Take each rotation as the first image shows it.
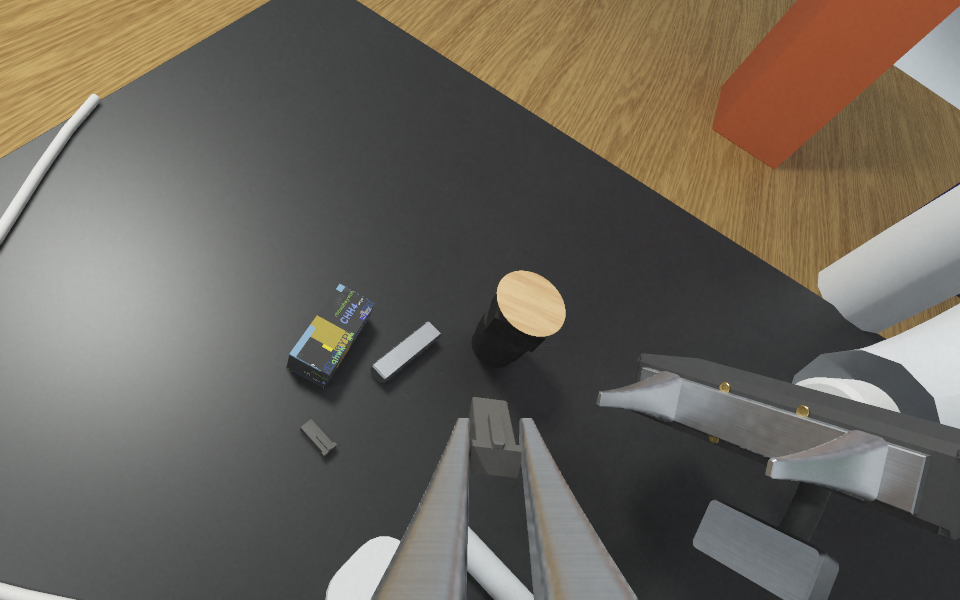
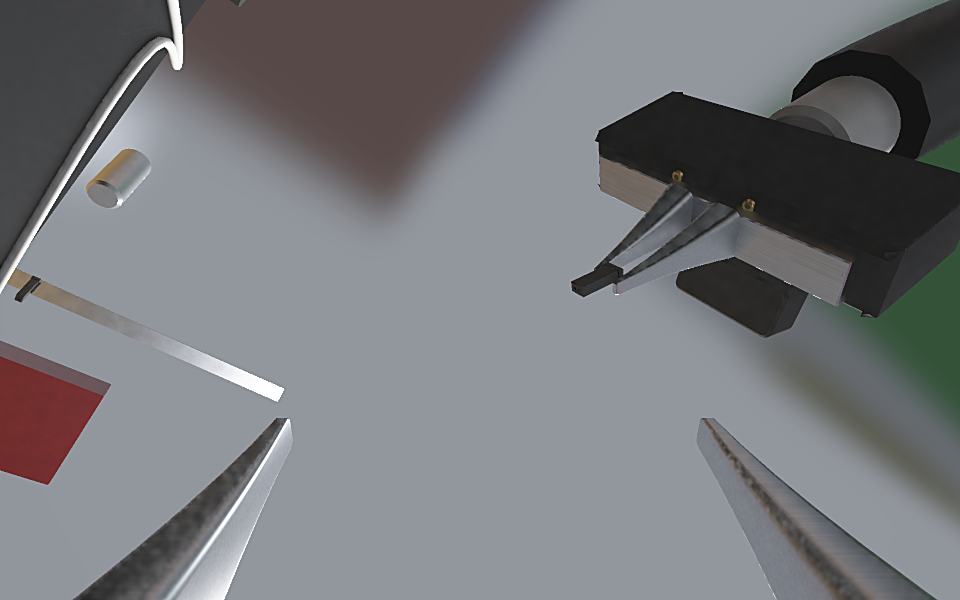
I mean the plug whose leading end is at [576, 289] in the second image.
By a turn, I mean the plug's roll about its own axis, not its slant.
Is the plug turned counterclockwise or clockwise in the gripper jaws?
Clockwise
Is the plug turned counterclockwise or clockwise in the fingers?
Clockwise
